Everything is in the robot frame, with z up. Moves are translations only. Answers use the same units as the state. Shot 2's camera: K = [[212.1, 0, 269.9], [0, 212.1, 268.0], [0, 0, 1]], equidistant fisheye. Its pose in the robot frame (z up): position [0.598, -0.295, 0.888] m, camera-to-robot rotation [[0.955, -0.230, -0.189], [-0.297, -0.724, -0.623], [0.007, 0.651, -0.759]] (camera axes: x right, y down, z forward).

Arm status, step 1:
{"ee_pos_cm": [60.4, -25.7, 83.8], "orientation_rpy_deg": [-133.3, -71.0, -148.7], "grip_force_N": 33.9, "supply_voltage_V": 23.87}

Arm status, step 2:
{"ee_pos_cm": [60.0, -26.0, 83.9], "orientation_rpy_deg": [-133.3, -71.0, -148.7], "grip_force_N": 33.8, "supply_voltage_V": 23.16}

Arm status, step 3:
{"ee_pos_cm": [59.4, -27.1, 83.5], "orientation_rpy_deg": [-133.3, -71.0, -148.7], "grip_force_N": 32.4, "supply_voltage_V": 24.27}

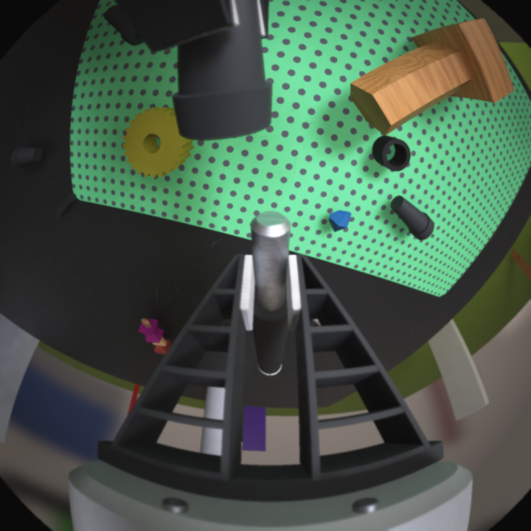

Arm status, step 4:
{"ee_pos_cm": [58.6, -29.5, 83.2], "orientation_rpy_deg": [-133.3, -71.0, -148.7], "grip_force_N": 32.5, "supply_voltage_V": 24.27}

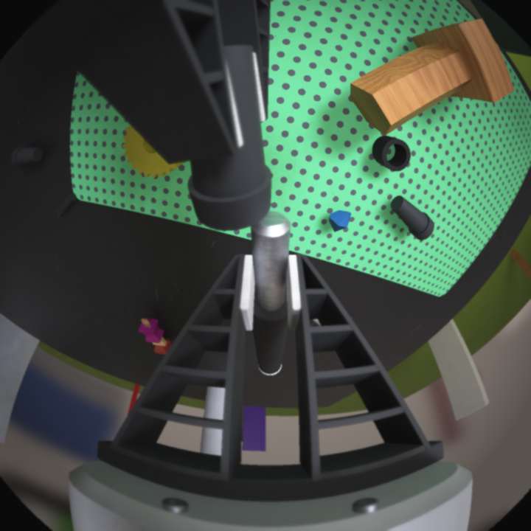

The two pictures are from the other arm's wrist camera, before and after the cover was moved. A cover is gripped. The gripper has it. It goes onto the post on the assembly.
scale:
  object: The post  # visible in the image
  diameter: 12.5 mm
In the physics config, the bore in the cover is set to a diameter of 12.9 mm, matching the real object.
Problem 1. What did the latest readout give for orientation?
[-133.3, -71.0, -148.7]
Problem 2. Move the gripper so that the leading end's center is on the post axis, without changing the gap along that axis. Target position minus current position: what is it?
[1.1, -0.4, 0.5]
